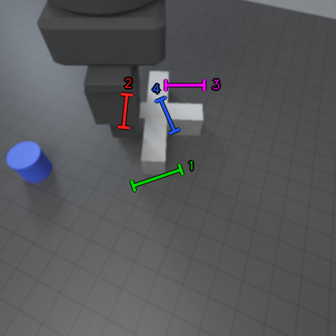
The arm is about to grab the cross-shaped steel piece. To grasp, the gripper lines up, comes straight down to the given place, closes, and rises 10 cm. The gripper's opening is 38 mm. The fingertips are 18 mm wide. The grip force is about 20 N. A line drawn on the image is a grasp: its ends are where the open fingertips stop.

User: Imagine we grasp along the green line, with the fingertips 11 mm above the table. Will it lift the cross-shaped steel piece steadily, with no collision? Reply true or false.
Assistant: false
